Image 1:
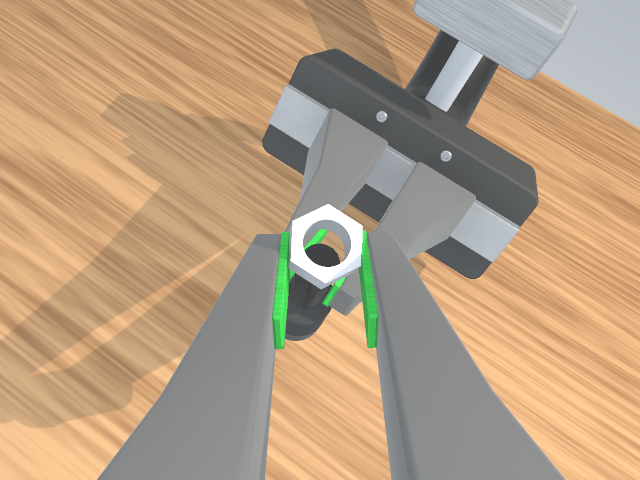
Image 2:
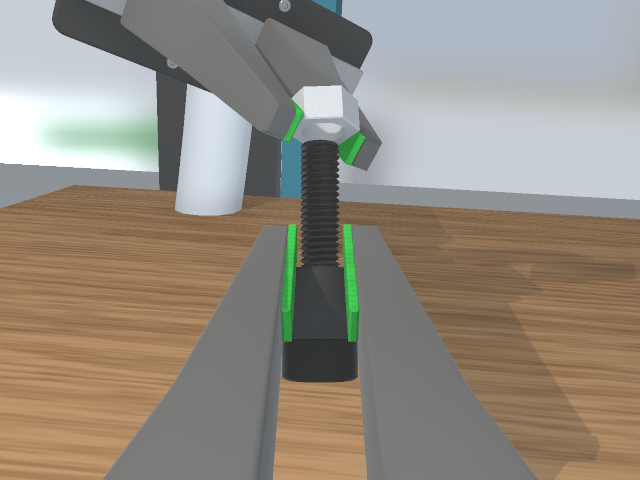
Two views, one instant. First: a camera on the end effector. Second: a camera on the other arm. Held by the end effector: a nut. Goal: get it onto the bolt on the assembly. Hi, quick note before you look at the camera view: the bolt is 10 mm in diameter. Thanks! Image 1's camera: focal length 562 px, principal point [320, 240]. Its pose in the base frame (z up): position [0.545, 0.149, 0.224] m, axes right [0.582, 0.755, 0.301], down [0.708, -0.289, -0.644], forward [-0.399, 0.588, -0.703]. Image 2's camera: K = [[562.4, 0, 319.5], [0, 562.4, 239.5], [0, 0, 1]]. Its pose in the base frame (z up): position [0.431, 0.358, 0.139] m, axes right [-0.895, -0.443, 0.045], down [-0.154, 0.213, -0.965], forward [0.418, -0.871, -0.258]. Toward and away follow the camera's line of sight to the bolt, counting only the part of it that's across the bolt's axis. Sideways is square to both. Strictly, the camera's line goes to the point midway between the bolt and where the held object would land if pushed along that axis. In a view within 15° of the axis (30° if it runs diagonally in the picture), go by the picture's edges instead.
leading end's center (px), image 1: [322, 251]
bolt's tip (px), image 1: [320, 261]
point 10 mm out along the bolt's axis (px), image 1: [326, 248]
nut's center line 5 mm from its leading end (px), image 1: [325, 246]
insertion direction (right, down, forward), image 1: [-0.15, 0.34, 0.93]
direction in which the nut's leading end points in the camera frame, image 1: [-0.13, 0.24, 0.96]
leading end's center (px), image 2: [323, 132]
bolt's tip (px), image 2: [320, 145]
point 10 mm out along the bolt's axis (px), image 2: [320, 107]
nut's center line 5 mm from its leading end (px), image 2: [322, 114]
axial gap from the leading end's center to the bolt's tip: 3 mm
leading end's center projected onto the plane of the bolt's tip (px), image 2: [323, 143]
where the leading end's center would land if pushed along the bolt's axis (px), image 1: [320, 255]
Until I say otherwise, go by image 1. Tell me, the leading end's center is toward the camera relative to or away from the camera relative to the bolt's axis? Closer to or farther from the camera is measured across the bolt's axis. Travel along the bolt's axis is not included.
away
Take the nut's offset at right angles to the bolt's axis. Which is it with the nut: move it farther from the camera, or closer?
Move it closer to the camera, 2 mm.
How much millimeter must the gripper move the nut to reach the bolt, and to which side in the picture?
1 mm to the right
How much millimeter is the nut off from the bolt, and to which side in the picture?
1 mm to the left
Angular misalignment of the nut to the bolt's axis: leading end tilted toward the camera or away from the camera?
away
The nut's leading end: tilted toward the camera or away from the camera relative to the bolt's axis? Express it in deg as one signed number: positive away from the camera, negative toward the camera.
6
